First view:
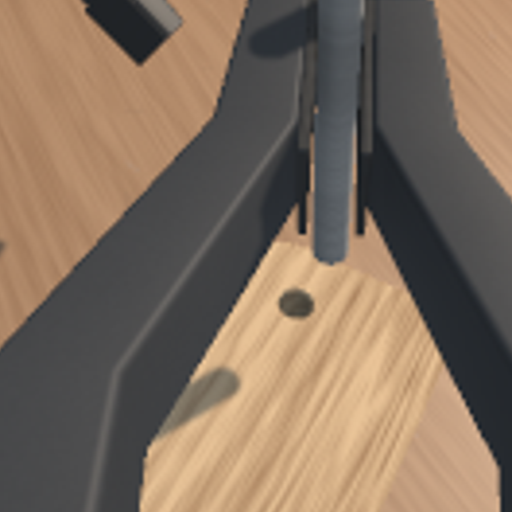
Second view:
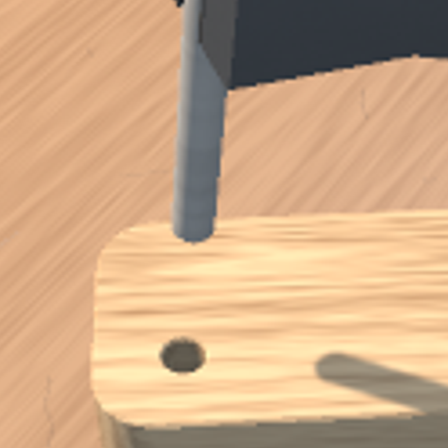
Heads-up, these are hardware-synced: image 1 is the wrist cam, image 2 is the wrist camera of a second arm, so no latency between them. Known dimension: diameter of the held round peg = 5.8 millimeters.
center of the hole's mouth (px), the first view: (295, 303)
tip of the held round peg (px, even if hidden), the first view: (329, 252)
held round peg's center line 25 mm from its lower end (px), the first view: (334, 150)
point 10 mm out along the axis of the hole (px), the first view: (303, 271)
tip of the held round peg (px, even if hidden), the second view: (192, 229)
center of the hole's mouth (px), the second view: (184, 355)
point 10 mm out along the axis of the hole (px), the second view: (180, 305)
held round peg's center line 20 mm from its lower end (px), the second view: (200, 124)
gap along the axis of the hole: 20 mm
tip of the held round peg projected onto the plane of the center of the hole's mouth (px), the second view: (199, 333)
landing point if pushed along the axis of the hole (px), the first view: (310, 321)
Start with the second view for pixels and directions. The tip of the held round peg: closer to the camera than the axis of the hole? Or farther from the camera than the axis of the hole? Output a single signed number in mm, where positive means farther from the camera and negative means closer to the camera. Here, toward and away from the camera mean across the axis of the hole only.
4
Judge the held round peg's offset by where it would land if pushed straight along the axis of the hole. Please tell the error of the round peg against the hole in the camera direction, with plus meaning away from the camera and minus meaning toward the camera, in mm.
+4 mm
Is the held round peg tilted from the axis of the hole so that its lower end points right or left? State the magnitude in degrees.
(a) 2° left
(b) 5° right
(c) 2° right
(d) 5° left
d
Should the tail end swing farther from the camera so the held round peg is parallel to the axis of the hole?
yes
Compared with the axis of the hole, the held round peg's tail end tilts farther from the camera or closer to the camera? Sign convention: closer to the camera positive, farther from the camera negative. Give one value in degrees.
7
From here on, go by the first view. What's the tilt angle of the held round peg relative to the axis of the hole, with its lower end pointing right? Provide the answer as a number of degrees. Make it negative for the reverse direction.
8
